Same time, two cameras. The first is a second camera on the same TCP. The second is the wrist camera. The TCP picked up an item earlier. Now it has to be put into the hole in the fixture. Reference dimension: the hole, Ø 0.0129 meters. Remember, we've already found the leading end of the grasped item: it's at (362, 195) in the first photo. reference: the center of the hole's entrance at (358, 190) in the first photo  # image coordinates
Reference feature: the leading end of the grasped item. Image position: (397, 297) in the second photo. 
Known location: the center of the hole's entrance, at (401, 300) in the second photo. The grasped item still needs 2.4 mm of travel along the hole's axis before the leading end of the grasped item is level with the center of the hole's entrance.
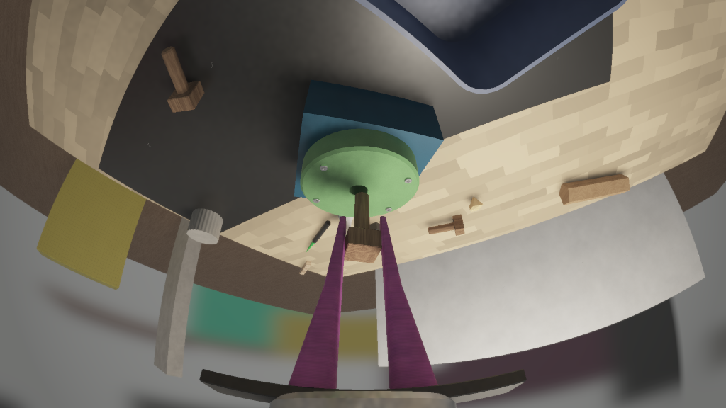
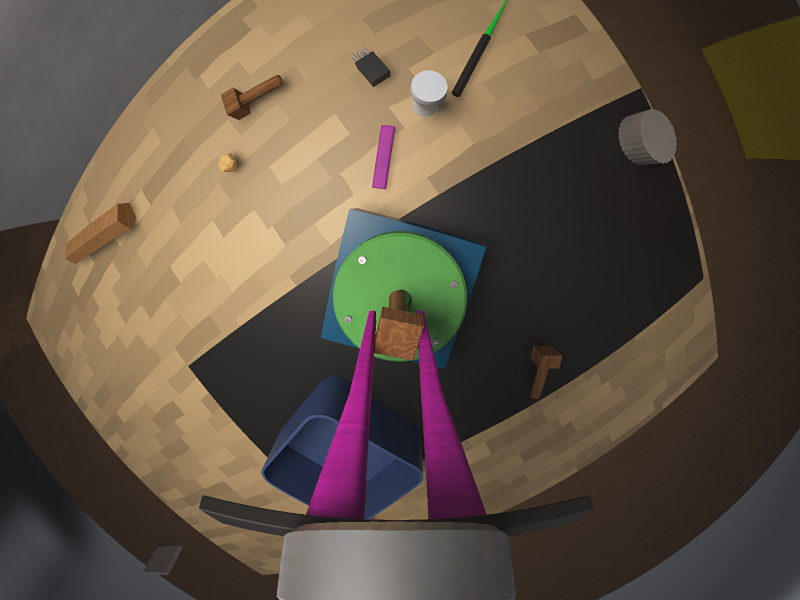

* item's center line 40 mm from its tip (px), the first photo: (361, 243)
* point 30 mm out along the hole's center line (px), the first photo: (359, 228)
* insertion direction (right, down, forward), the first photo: [-0.02, -0.85, 0.53]
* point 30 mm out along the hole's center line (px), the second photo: (401, 317)
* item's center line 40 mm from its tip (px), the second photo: (397, 332)
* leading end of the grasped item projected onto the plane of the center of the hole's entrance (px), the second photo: (397, 296)
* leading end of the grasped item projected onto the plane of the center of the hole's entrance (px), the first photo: (361, 192)

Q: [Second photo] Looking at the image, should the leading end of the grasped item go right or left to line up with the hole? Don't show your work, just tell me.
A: right

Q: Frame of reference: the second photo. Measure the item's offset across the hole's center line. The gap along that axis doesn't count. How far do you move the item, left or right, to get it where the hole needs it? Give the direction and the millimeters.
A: 2.5 mm right

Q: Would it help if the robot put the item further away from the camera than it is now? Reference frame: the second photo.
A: Yes

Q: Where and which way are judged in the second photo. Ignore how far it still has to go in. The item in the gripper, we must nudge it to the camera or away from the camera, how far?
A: Away from the camera, 2.6 mm.

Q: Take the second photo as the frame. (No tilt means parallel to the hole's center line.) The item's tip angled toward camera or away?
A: toward

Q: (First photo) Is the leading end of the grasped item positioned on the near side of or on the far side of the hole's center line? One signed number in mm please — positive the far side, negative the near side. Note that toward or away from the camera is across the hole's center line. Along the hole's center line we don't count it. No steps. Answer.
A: 2.7
